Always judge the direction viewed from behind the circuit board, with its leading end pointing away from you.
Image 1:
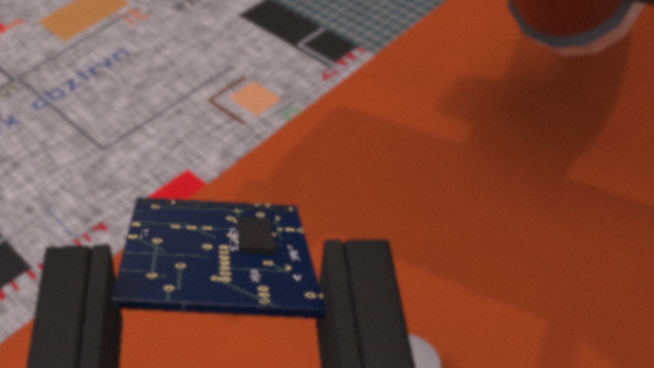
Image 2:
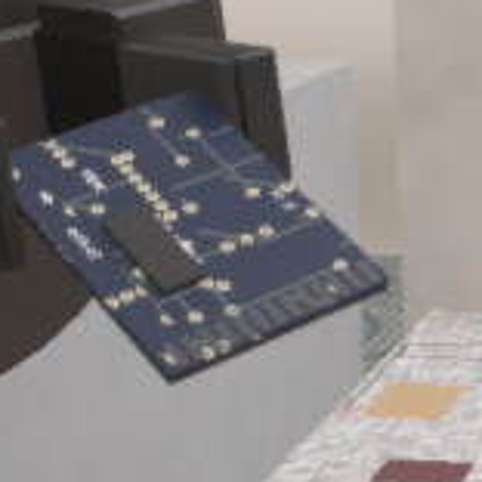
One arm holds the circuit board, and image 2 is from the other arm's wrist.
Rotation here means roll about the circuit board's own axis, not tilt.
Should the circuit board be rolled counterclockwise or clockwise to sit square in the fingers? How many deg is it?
Counterclockwise, 5°
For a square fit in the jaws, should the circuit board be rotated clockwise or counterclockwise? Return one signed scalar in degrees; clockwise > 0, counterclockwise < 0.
-5
